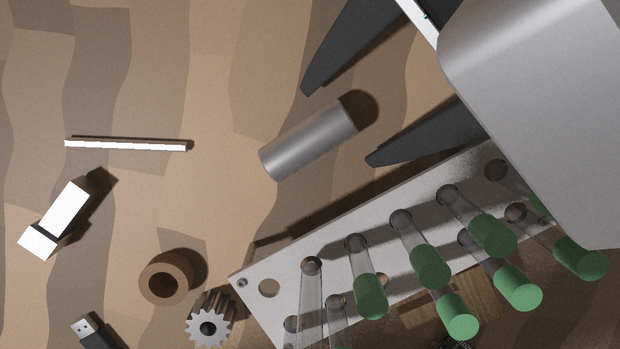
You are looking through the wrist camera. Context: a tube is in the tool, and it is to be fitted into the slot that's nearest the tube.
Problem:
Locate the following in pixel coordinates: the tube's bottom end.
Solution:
(311, 262)
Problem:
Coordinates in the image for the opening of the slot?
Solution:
(311, 266)
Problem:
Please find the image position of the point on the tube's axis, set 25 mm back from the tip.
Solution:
(310, 291)
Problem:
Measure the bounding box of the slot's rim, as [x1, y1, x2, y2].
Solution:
[300, 256, 322, 276]
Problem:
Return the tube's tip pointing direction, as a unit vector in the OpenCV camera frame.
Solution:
[0.02, -0.27, 0.96]
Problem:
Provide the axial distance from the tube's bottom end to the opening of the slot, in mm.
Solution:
5
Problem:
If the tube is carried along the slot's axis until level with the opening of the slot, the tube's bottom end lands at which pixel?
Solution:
(311, 258)
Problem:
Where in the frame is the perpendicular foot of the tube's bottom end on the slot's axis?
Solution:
(311, 270)
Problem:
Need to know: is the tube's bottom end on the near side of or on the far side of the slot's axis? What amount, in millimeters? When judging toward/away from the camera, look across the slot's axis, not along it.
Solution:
4 mm to the near side
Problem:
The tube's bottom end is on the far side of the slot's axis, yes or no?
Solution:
No
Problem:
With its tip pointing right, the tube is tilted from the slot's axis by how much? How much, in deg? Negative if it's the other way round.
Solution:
1
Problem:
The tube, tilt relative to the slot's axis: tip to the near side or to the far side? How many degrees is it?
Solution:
0°
